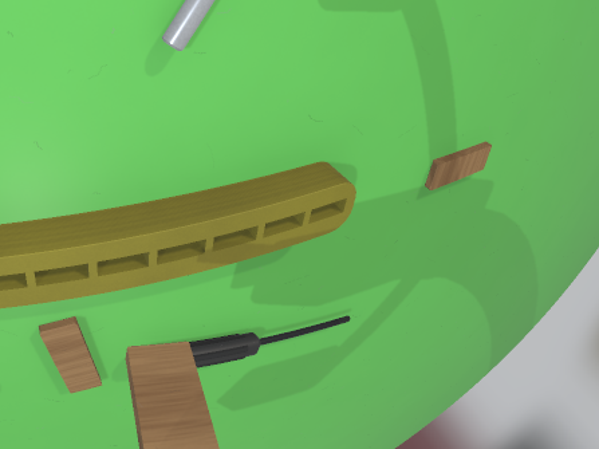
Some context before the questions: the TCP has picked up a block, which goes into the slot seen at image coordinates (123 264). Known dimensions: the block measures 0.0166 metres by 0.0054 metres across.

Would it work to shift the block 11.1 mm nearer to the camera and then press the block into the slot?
No. That move goes the wrong way. Swing the block's tail end 6° to the right and 4° further from the camera, pivoting on its leading end. Twist it 5° anticlockwise, as seen from its tail end. Shift the block 11.1 mm further from the camera. Then push it straight in.

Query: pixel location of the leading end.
(156, 348)

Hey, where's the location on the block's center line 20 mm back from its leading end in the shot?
(169, 408)

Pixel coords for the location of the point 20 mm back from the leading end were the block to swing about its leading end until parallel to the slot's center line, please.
(179, 407)

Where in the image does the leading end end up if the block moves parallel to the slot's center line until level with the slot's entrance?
(116, 243)

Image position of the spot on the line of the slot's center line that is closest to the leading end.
(162, 366)
